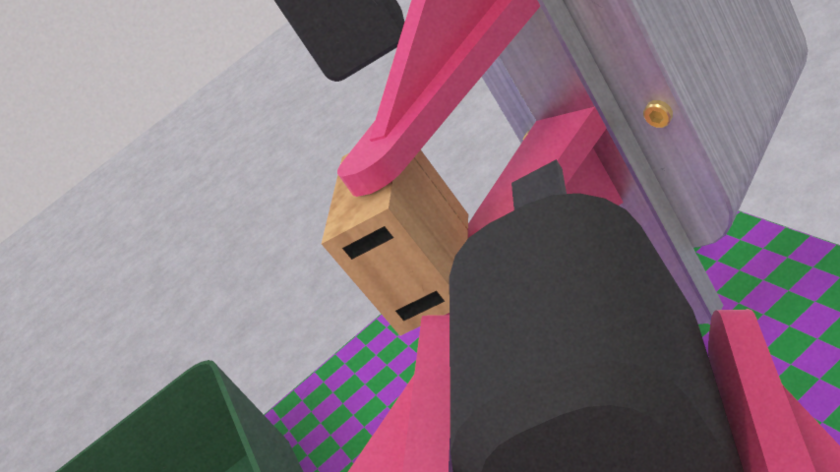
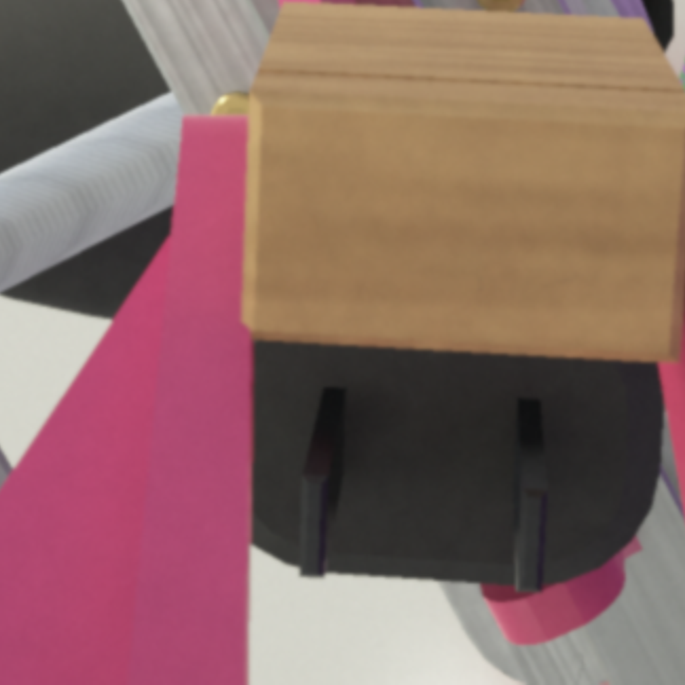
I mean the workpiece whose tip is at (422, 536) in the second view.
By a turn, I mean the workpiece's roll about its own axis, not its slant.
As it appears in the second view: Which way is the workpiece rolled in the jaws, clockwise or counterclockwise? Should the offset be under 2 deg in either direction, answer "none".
clockwise
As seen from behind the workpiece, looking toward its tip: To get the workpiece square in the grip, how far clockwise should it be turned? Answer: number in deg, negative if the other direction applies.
30
